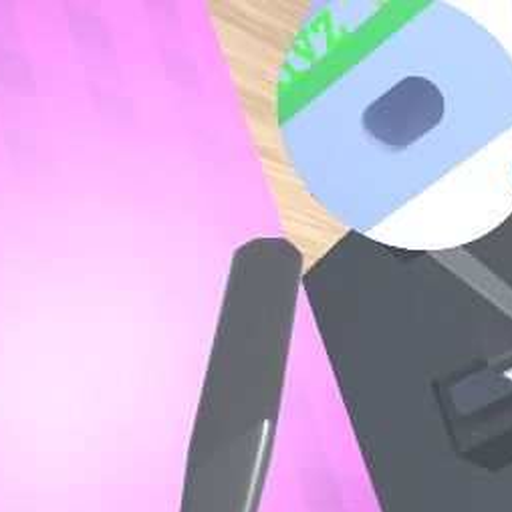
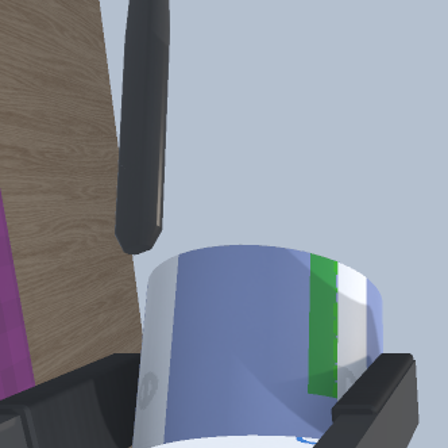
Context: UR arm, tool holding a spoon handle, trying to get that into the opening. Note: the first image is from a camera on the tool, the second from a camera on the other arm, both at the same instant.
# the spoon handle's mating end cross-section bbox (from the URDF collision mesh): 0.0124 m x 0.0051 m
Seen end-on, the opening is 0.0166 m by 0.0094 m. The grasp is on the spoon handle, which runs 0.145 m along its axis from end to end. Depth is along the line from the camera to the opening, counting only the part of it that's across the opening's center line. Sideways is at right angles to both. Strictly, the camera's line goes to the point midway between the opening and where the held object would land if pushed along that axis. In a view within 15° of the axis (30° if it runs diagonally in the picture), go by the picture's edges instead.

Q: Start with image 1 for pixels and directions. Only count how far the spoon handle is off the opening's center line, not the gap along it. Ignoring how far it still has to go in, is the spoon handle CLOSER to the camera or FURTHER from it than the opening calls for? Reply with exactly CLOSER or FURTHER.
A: FURTHER
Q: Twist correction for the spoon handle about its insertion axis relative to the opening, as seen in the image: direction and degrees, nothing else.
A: counterclockwise 35°
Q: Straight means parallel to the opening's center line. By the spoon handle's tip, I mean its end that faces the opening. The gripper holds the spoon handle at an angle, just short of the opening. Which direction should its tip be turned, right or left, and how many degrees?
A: Right, 6 degrees
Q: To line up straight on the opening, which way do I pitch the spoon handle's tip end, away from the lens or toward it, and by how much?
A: Away from the lens, 3°
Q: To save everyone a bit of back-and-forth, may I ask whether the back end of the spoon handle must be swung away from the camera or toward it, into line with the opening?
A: Toward
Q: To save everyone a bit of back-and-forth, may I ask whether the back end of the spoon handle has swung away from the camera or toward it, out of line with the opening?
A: Away
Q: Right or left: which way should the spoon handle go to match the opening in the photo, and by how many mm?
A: Right, 13.3 mm
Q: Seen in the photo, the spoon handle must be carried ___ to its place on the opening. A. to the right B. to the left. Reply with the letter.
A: A
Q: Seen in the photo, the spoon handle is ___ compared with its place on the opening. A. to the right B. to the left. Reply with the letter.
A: B
